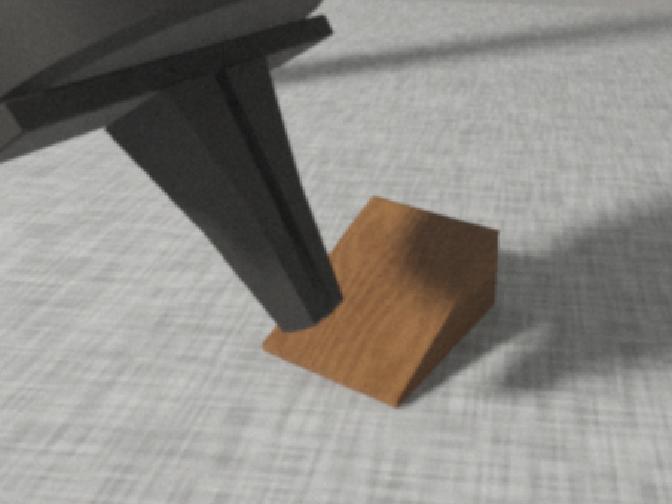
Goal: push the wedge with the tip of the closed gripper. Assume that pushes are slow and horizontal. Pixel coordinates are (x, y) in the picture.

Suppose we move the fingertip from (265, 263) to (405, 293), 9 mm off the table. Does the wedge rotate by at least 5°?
No
